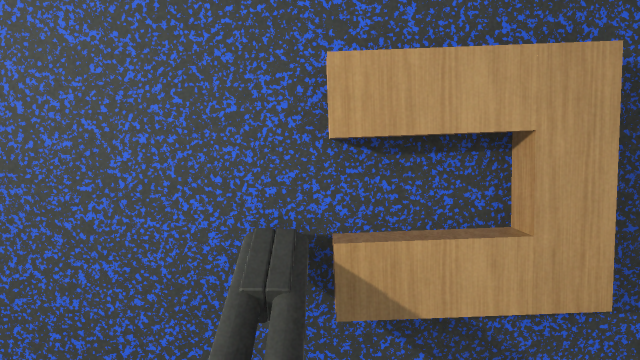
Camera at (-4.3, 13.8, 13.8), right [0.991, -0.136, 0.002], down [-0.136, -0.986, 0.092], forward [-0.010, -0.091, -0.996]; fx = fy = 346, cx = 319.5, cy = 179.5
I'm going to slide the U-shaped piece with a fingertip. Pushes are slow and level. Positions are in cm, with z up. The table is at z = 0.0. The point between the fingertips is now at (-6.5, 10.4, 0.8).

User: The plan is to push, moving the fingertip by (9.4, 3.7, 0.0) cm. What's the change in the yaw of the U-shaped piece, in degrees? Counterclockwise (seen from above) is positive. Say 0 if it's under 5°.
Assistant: -16

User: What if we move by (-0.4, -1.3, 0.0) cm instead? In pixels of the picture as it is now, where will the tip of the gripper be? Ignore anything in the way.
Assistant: (270, 277)

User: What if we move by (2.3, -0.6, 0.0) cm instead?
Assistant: (337, 250)
